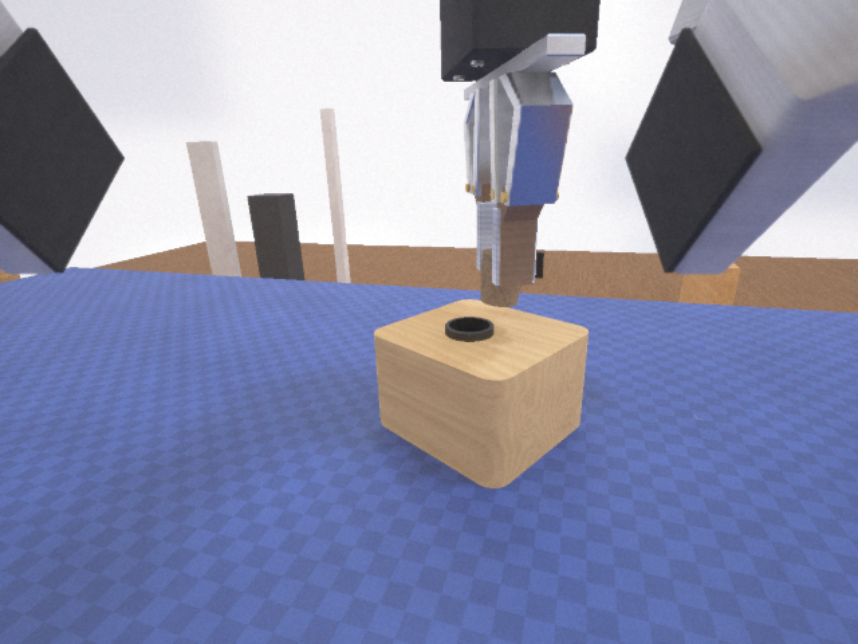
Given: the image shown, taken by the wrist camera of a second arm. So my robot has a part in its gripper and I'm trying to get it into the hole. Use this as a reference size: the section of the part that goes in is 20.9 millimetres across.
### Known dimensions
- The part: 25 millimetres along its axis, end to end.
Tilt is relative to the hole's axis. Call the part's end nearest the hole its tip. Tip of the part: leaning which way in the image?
Left

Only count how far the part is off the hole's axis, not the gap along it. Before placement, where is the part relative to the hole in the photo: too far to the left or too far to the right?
It's too far to the right.

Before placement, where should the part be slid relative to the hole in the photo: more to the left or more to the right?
It should be slid more to the left.

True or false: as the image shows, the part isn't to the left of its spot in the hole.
True
